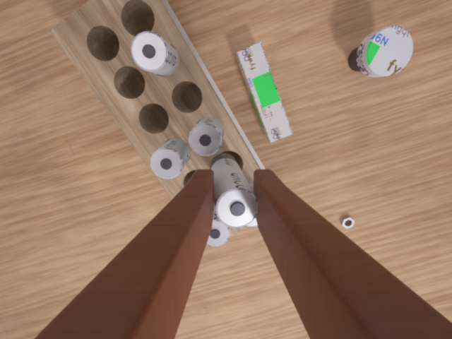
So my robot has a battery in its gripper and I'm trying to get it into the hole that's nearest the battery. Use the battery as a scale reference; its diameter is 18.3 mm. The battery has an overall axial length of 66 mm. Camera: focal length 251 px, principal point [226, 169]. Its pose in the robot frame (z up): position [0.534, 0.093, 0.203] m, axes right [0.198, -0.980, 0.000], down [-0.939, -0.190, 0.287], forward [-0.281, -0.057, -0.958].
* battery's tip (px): [223, 166]
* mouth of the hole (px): [229, 164]
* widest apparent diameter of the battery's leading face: 27 px
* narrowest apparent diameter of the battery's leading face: 26 px
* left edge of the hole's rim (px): [214, 164]
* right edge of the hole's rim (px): [243, 164]
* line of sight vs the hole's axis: 16°
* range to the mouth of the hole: 16.9 cm
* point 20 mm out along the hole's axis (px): [229, 173]
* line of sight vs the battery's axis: 16°
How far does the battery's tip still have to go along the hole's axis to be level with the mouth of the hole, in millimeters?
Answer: Unclear at this size: probably 0 to 10 mm. A closer look would help.
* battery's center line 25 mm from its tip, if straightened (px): [222, 178]
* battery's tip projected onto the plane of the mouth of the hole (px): [223, 165]
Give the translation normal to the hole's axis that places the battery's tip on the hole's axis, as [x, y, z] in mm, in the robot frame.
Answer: [1.0, -3.6, 0.0]
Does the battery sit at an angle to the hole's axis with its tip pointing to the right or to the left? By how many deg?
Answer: 6° left
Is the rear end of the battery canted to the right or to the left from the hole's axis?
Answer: right
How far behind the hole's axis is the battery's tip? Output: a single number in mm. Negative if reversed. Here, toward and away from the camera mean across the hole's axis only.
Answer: 0
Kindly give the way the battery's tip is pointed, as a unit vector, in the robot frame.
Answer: [-0.02, 0.10, -1.00]
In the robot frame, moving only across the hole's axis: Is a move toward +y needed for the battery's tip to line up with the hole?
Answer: no
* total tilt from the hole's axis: 6°
